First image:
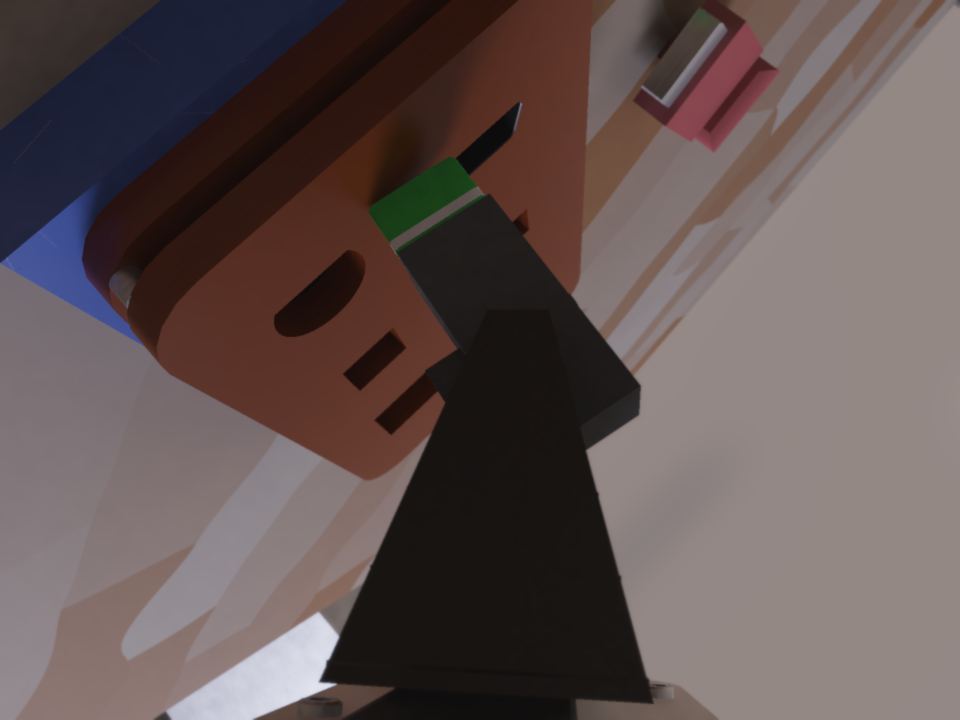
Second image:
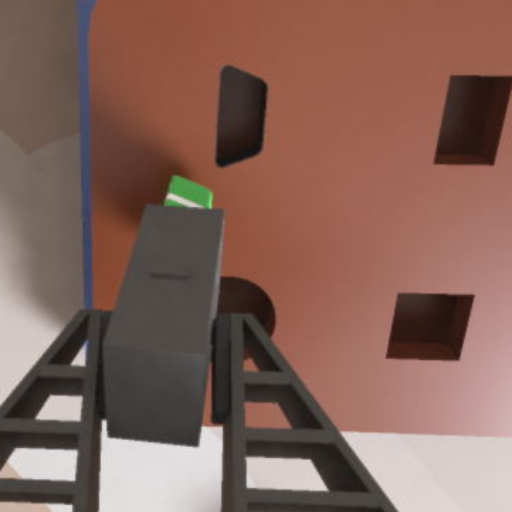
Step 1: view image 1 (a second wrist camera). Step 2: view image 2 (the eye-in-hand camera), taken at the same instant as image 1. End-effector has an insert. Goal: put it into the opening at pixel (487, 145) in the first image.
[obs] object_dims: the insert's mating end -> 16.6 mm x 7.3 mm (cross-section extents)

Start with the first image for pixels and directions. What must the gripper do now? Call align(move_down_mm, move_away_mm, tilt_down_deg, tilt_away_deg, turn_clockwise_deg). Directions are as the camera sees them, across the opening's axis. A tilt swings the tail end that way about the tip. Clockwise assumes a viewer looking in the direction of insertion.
align(-14.2, 12.8, -9, 9, 0)
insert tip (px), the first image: (415, 193)
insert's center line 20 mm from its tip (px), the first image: (478, 280)
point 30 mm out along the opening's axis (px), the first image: (610, 251)
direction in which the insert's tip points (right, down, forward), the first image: [-0.52, -0.75, 0.40]
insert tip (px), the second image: (190, 216)
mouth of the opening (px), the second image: (241, 118)
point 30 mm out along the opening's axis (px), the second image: (257, 160)
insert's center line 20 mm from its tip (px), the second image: (178, 275)
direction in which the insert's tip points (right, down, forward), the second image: [0.17, -0.61, 0.77]
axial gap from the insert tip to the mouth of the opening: 2.0 mm
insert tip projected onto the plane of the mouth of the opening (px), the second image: (190, 212)
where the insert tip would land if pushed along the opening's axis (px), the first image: (407, 186)
